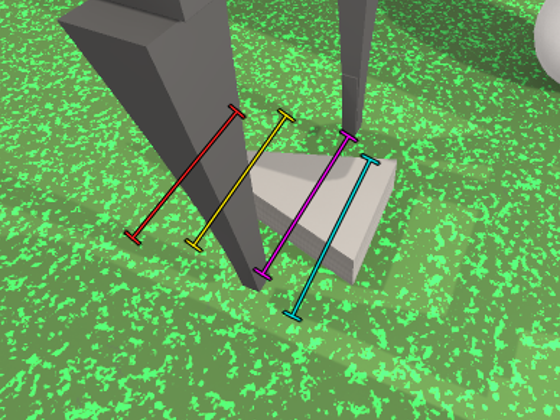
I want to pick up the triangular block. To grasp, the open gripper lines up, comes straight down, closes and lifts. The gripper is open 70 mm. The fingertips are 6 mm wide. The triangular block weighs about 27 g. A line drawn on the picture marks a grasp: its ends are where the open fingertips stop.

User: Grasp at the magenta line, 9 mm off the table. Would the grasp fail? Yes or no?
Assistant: No
